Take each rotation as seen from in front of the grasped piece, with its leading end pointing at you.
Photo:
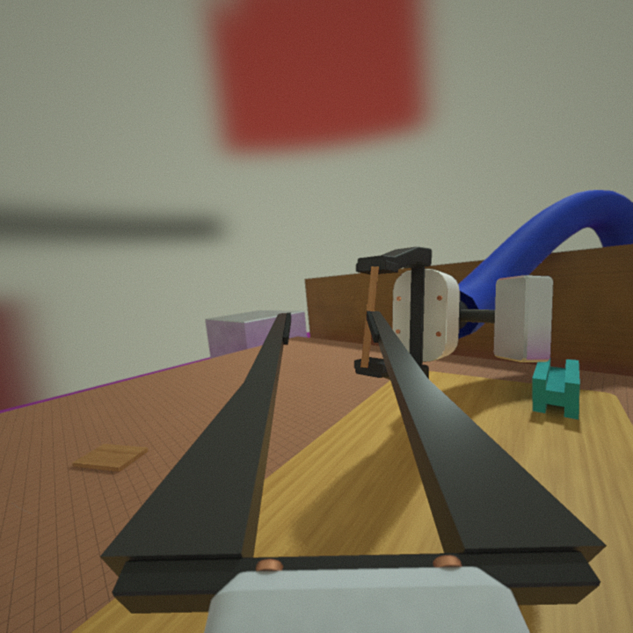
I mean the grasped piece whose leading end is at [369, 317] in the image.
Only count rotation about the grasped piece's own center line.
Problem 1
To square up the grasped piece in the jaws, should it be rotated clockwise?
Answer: no
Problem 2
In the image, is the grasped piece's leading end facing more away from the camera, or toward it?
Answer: toward
